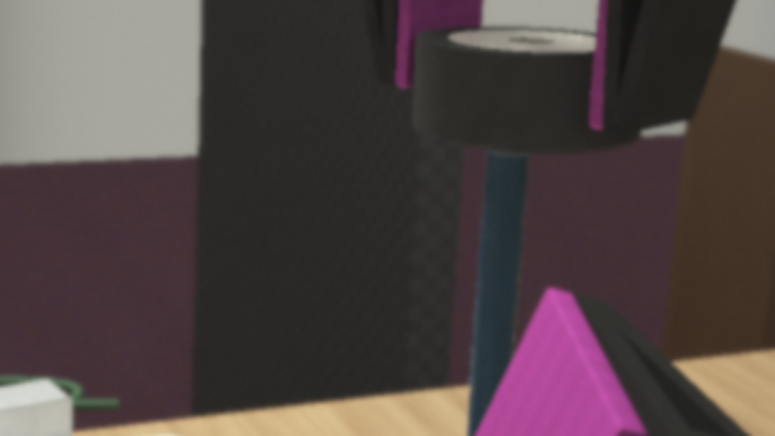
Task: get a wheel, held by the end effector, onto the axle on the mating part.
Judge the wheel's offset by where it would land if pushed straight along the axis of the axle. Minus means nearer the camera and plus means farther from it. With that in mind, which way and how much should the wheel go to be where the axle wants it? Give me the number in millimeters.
+2.4 mm
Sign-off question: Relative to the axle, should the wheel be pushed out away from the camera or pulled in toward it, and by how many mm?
Out away from the camera, 2.4 mm
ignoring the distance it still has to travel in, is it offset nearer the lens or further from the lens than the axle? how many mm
nearer the lens, 2.4 mm
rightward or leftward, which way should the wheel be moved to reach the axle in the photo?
leftward
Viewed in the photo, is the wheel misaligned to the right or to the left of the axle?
Right
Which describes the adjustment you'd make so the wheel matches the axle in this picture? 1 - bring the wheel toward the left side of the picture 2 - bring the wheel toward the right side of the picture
1
